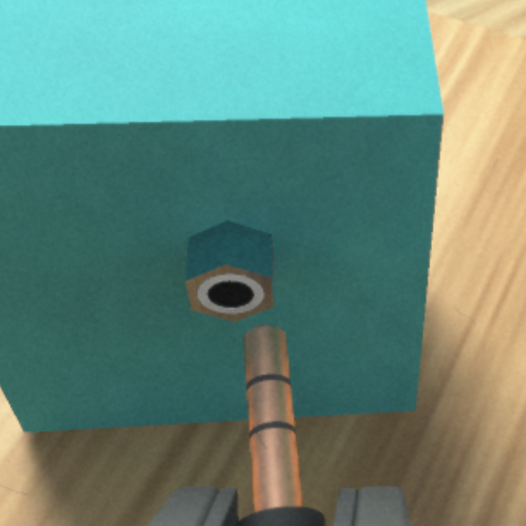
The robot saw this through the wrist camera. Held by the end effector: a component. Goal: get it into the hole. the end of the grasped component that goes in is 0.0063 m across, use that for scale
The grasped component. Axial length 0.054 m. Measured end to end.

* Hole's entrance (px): (230, 294)
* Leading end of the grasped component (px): (264, 332)
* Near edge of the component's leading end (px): (264, 324)
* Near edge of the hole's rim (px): (230, 280)
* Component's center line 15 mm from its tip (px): (271, 422)
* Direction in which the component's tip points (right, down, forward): [-0.16, -0.79, 0.59]
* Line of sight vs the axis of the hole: 53°

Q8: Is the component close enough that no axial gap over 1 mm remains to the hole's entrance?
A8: No
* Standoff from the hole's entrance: 5 mm
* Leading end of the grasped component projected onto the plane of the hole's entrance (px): (264, 305)

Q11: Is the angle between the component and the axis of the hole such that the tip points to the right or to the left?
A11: Left

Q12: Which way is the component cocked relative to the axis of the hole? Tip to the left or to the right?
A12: Left

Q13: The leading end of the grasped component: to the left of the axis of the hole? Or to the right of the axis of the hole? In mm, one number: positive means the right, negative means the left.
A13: 5

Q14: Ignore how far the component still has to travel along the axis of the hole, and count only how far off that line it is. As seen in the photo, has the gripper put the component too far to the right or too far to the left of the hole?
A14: It has put it too far to the right.

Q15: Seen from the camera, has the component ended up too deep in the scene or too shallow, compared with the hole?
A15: Too deep

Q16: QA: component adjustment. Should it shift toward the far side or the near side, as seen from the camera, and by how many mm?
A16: Near side, 3 mm

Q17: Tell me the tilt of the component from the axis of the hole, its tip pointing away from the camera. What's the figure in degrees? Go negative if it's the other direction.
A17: -2
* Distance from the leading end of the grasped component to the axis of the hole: 6 mm
